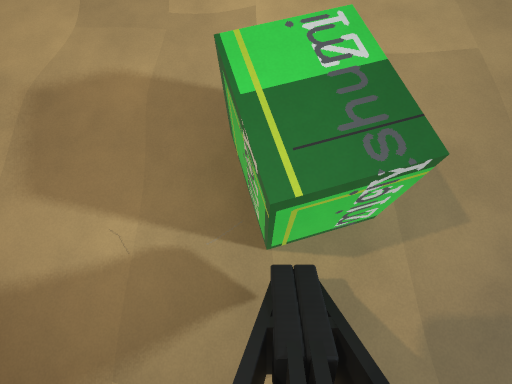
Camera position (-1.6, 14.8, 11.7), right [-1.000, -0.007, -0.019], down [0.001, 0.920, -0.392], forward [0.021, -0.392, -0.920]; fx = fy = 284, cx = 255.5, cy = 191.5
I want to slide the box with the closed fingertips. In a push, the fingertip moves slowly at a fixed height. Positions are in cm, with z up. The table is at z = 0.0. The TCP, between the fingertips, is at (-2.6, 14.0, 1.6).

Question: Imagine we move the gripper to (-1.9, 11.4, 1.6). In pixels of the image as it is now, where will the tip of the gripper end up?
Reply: (270, 214)

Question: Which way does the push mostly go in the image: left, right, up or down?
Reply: up

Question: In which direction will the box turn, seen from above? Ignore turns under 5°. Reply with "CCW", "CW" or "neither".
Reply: CW

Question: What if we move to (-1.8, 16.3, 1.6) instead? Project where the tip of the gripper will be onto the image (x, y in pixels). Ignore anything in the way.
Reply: (267, 368)

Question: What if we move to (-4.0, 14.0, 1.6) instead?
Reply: (333, 287)

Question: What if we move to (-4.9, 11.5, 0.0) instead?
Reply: (340, 228)
